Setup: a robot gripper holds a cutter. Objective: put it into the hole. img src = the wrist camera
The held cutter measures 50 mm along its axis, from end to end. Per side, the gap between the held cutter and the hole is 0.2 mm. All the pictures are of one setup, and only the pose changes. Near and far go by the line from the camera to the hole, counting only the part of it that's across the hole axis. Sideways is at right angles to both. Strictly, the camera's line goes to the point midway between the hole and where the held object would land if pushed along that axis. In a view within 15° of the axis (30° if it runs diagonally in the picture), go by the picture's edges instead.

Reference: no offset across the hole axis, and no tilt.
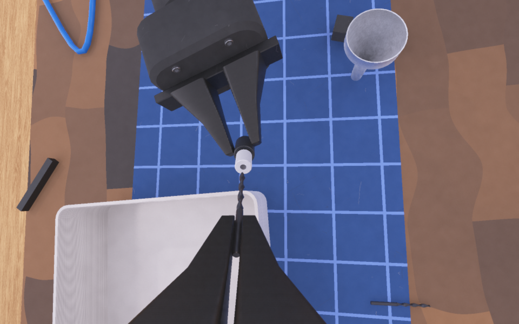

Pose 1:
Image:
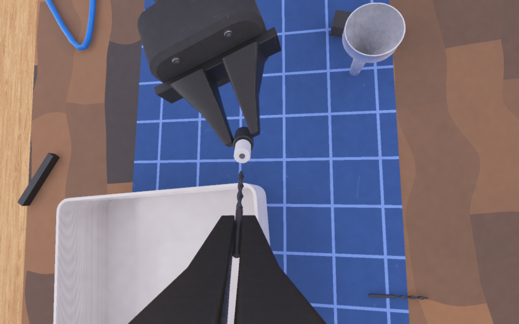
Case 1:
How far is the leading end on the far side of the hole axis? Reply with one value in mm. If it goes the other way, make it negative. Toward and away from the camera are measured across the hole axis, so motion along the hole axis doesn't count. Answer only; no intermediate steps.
3.2

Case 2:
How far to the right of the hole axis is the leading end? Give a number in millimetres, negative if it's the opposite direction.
0.5

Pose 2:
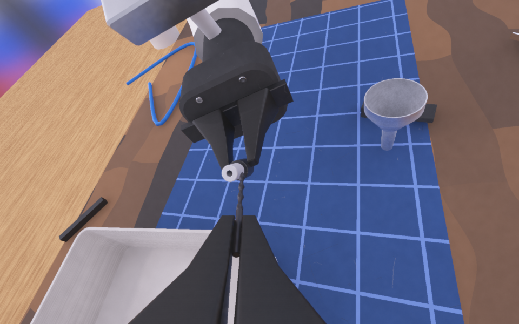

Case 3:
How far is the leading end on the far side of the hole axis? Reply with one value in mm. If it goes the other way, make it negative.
-7.9

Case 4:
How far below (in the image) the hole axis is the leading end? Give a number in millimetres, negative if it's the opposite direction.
3.0

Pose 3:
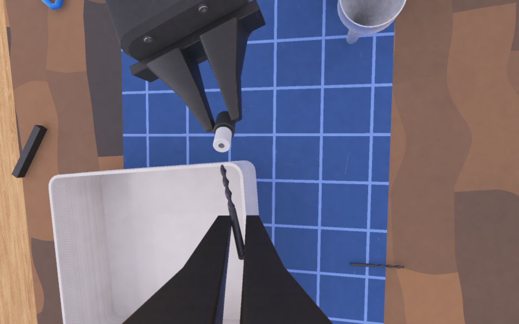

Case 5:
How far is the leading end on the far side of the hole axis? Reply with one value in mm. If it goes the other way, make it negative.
1.5

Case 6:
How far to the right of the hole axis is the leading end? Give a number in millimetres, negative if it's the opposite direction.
2.2

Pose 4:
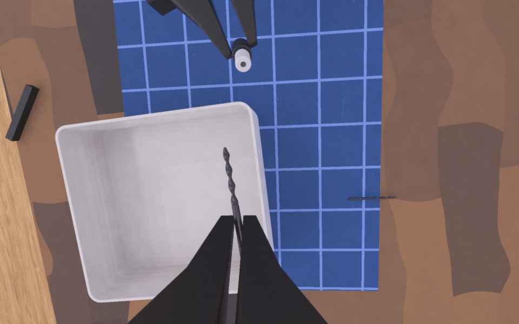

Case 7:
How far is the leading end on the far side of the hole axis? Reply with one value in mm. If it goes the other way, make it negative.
15.7

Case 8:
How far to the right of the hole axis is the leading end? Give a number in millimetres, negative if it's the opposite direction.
-11.9

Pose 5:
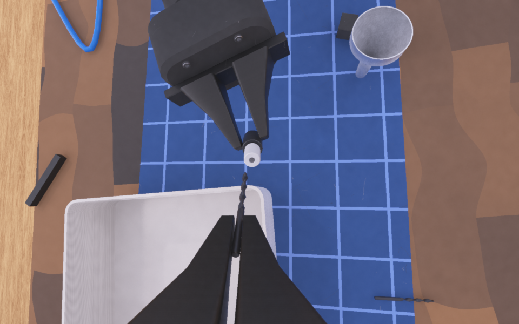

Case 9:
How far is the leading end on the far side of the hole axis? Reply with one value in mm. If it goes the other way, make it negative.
2.0

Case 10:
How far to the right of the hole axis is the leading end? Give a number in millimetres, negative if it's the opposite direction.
-3.0

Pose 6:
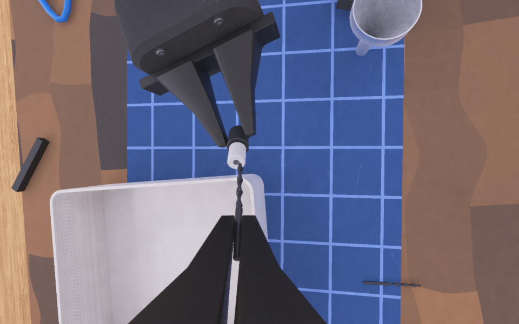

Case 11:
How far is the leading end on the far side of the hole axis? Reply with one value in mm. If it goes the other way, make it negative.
-0.6

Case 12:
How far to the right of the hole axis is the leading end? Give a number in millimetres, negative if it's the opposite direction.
2.3

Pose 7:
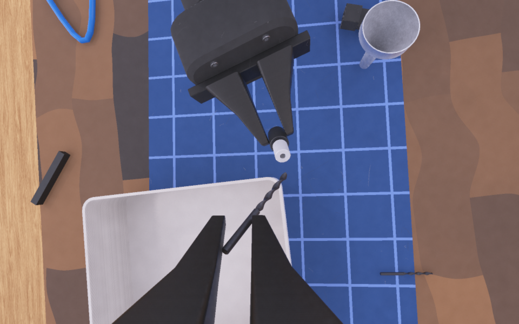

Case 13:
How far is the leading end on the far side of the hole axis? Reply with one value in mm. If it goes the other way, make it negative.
-5.6

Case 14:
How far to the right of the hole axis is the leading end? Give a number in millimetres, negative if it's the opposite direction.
-1.1
